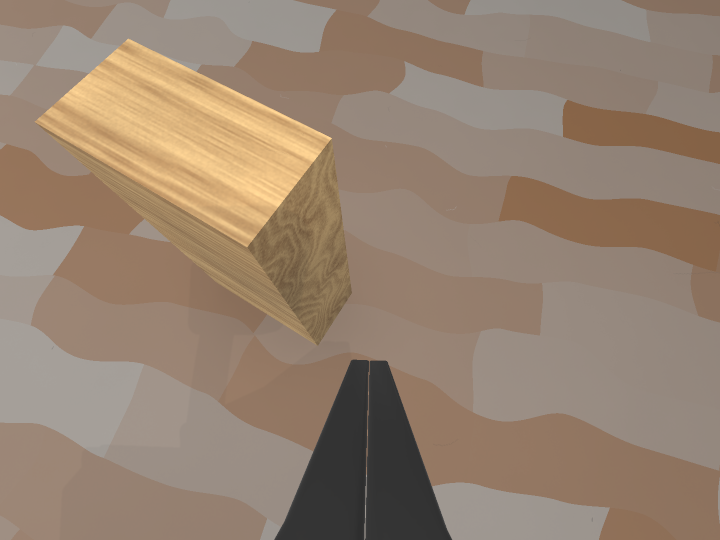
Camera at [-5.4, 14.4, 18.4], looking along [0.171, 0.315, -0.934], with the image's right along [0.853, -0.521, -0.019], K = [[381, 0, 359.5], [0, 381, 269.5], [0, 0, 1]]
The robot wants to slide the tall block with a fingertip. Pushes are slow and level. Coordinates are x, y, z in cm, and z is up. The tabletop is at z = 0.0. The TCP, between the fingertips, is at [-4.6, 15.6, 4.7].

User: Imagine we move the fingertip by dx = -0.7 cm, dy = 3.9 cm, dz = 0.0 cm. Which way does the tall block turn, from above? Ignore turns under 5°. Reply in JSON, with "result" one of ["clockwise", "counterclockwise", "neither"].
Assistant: {"result": "neither"}

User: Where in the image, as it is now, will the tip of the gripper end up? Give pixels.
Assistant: [298, 293]
